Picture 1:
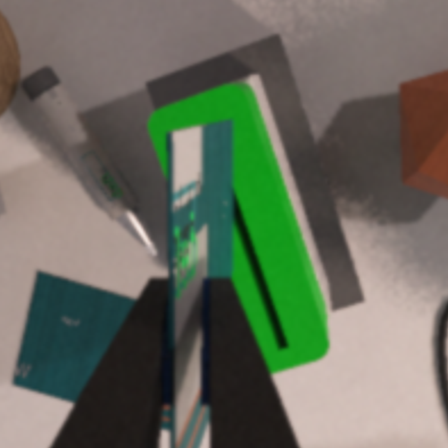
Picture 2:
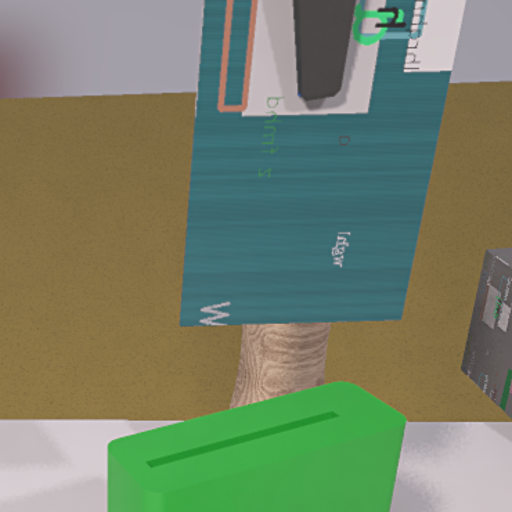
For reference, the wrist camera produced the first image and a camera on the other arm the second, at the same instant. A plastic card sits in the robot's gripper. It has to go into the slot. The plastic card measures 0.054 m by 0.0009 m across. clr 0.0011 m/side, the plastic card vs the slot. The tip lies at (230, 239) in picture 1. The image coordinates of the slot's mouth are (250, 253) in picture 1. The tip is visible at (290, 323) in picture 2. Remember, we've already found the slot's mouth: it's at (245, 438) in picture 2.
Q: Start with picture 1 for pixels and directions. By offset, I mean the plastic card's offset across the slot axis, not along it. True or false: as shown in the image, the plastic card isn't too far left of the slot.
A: False
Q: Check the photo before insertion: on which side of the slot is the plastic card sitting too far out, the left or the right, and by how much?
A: The left, 2.8 mm
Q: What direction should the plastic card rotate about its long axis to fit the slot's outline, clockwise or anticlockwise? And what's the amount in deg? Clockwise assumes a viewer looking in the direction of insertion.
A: anticlockwise, 19 degrees
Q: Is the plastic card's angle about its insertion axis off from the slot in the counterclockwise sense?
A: No.
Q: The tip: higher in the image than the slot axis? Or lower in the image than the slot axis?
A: higher
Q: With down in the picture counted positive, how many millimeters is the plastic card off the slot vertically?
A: -9.4 mm
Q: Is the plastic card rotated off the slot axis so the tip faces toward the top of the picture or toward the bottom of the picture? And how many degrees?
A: down, 2 degrees
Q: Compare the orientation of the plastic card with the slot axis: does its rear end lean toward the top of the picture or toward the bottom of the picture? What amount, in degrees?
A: up, 2 degrees
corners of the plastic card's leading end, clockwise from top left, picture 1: (229, 125), (233, 125), (232, 346), (228, 346)
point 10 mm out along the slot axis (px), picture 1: (247, 260)
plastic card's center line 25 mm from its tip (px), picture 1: (219, 258)
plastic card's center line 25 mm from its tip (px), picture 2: (304, 222)
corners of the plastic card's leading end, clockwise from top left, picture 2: (184, 325), (394, 319), (395, 320), (185, 326)
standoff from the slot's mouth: 30.6 mm
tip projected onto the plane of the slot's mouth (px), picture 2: (279, 430)
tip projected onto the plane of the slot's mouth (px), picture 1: (240, 217)
